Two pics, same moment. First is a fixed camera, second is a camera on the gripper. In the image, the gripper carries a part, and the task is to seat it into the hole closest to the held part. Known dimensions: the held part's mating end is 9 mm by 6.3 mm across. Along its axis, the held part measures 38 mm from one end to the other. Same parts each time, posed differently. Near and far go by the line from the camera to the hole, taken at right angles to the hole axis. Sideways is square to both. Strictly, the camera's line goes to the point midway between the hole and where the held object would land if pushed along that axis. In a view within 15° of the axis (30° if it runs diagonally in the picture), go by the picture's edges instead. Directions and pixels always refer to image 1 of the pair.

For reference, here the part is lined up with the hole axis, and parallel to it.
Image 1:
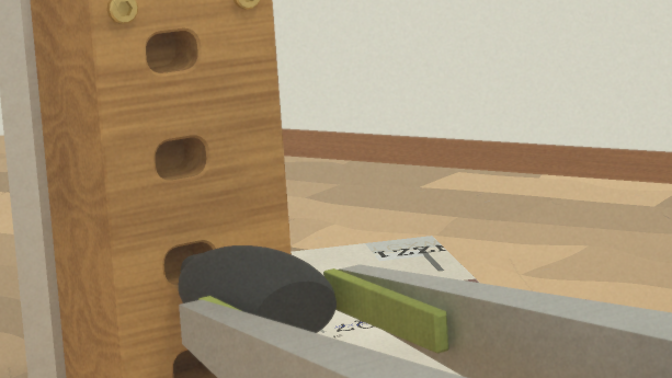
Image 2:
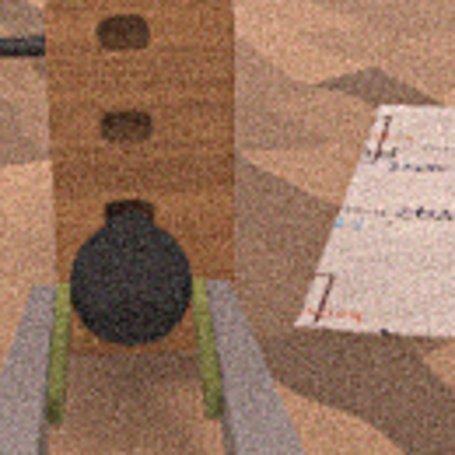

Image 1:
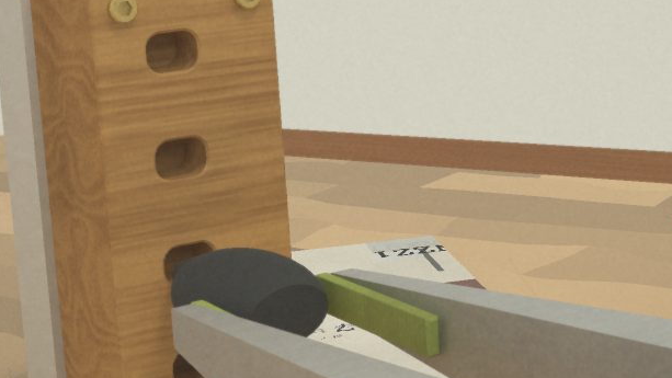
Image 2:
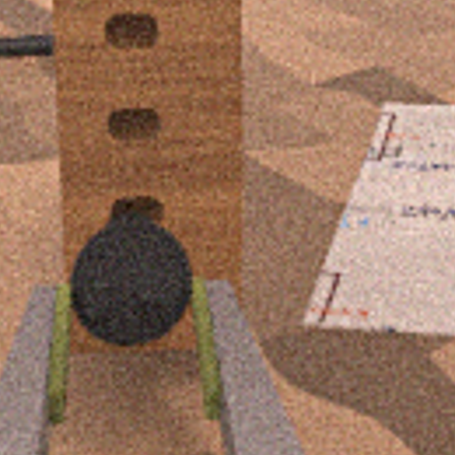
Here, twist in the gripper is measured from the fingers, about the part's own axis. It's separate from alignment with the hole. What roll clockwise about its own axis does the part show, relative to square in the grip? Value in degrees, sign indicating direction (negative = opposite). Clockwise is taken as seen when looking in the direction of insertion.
-6.8
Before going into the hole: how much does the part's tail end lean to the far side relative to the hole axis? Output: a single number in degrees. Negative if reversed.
0.0
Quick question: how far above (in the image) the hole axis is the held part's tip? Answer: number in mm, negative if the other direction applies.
-1.1
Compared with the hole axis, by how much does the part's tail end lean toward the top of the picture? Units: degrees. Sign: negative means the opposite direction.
0.0
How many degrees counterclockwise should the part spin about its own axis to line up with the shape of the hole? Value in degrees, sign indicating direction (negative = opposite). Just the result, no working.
-6.8
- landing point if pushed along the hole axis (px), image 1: (182, 267)
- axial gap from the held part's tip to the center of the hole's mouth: 1.0 mm

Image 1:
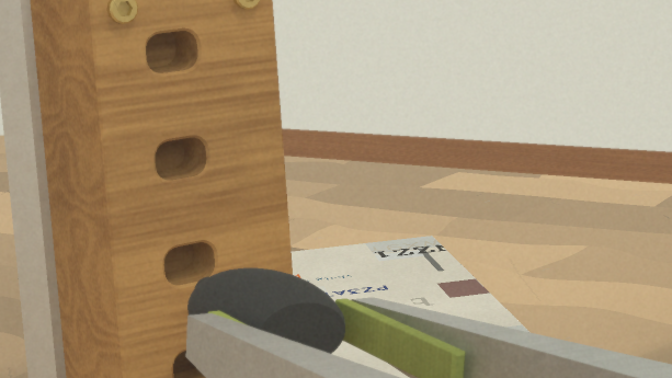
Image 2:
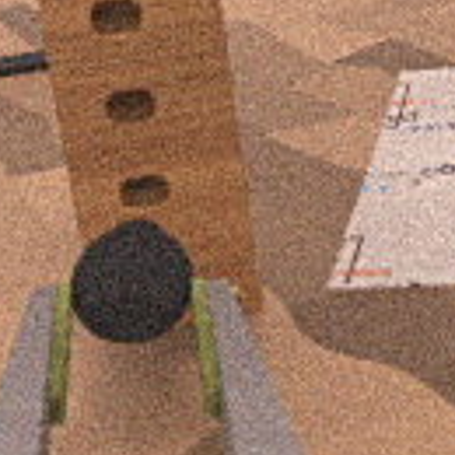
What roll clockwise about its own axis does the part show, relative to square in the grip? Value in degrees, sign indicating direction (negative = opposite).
+0.1
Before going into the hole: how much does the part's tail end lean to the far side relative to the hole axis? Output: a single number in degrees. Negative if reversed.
-4.4
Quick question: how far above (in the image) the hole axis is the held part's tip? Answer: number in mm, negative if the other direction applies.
-2.7
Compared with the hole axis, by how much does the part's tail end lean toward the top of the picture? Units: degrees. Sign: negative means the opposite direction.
0.0
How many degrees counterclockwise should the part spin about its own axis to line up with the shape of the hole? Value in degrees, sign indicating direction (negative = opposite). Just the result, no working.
+6.9
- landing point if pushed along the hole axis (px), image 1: (184, 278)
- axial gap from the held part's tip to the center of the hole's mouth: 9.9 mm

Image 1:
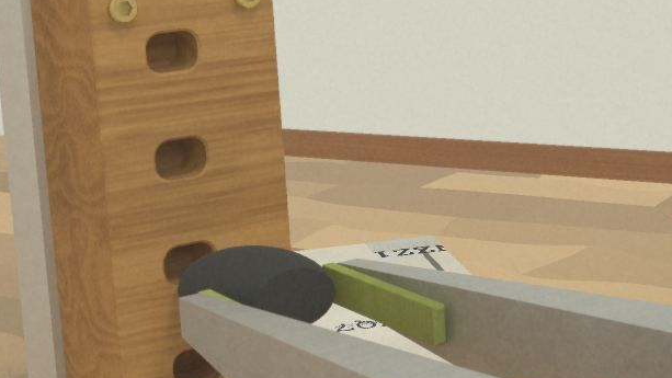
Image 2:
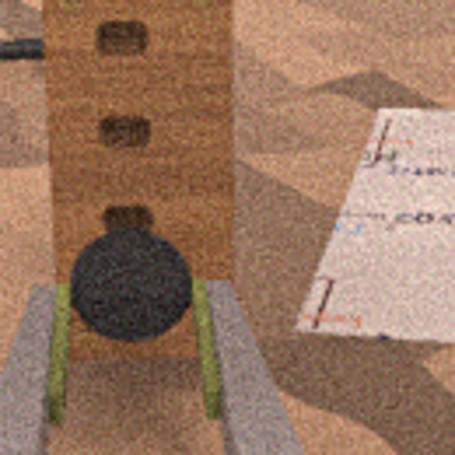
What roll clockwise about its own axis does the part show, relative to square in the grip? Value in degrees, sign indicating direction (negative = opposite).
0.0
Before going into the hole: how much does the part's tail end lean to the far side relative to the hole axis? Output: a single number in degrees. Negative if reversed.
-2.7
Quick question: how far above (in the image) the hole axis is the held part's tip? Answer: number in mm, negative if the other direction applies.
-1.7
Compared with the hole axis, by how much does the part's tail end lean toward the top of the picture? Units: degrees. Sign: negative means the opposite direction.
+5.2
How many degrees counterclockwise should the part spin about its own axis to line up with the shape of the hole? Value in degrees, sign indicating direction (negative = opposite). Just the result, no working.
0.0
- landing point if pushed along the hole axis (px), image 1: (191, 275)
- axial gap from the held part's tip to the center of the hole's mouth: 0.3 mm
